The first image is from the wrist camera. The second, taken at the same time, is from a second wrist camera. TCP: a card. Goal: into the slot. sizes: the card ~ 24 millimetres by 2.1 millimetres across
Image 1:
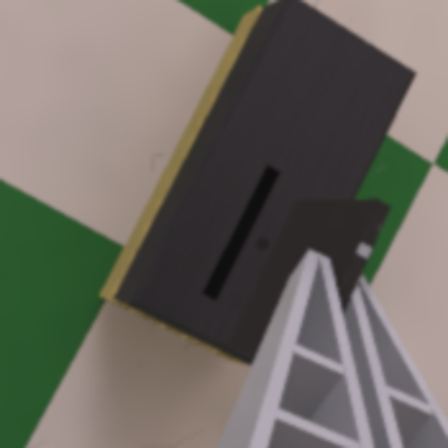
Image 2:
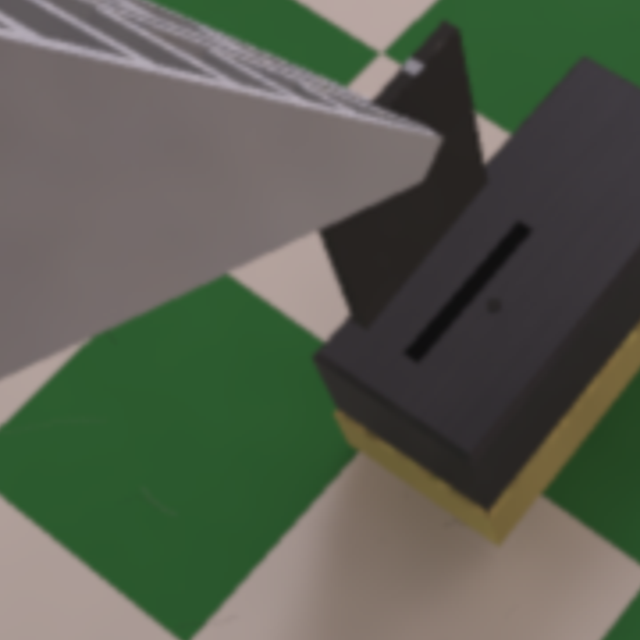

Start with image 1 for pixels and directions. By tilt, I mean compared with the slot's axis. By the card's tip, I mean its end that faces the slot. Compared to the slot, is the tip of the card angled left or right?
Left.

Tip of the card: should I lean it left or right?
Right.

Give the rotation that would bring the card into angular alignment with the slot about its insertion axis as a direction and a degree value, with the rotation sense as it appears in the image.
clockwise 2 deg

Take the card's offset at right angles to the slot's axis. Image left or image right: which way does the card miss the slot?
Image left

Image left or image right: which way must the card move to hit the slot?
Image right

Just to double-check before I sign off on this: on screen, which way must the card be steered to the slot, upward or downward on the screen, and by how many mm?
Upward, 6.4 mm
